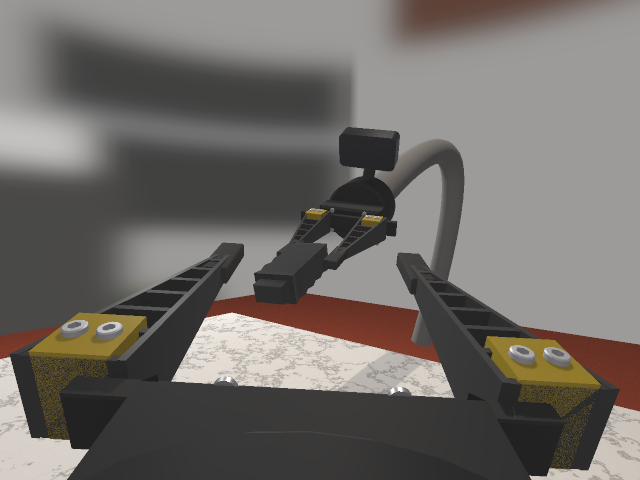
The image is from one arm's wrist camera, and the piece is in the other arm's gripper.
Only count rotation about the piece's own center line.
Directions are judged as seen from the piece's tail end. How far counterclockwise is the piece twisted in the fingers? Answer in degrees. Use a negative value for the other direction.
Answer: -7
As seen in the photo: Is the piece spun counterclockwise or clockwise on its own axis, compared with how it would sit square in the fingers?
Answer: counterclockwise
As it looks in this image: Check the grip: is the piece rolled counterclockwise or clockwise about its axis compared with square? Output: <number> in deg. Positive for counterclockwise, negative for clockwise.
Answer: 7
